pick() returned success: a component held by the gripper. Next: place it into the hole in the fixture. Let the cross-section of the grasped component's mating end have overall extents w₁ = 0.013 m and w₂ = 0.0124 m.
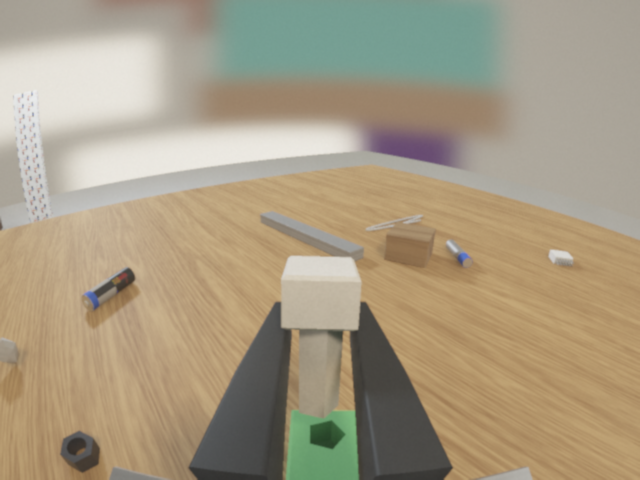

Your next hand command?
Tilt the component's rear end 9° toward the viewer, pivoting on its bottom. Shift the component 3 mm to the right and 4 mm away from the viewer. Then slide it straight in.
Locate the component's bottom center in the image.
x=316, y=405
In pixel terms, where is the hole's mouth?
x=326, y=434
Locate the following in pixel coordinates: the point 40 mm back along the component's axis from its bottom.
x=320, y=289
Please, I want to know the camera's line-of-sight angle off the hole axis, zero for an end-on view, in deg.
36°
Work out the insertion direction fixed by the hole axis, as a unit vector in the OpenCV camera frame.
[-0.01, 0.93, 0.37]
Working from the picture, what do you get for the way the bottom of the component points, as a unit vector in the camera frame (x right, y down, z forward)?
[-0.03, 0.97, 0.22]
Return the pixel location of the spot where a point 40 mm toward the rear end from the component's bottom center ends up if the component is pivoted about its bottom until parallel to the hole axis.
x=318, y=300
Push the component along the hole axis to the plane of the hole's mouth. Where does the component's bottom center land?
x=316, y=442
